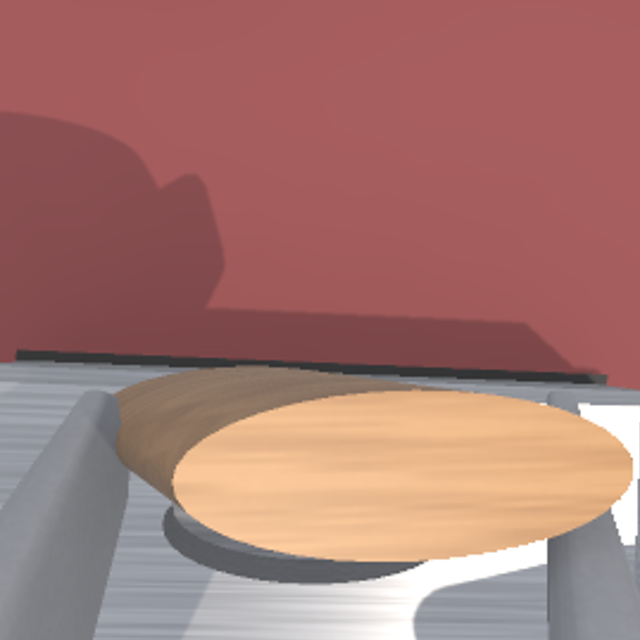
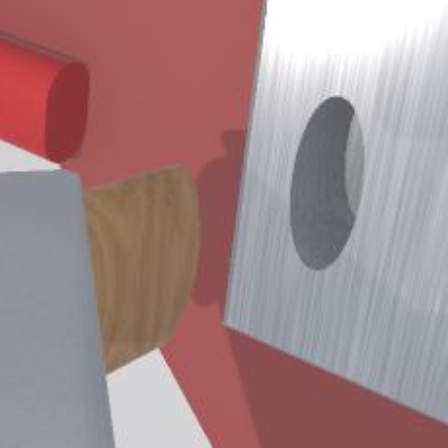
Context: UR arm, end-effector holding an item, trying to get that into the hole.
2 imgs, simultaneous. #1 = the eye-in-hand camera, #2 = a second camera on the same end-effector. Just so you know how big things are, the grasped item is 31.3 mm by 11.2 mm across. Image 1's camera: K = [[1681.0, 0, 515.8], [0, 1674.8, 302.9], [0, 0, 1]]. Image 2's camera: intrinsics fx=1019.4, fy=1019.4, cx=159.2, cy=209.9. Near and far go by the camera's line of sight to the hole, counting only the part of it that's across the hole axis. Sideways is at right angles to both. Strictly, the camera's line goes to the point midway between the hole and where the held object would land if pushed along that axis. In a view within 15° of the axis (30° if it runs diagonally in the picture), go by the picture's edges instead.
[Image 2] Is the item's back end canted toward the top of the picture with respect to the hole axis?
Yes
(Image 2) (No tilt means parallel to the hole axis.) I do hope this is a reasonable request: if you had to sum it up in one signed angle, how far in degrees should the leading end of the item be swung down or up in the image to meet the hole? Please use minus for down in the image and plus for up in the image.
+7°
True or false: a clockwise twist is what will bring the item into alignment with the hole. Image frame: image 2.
True
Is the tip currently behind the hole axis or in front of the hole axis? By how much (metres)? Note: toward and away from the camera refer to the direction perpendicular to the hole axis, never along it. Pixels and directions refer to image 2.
0.0141 m behind
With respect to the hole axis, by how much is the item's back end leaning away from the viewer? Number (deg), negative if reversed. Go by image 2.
-8
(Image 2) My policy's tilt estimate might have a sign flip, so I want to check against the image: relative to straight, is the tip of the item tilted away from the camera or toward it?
The tip is tilted away from the camera.
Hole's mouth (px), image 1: [308, 527]
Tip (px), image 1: [248, 422]
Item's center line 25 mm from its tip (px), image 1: [301, 439]
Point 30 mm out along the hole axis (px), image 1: [316, 561]
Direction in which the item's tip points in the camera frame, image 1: [-0.33, 0.01, 0.94]
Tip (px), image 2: [167, 258]
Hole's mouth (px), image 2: [325, 186]
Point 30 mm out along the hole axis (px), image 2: [235, 253]
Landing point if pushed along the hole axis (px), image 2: [254, 199]
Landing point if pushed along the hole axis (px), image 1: [250, 411]
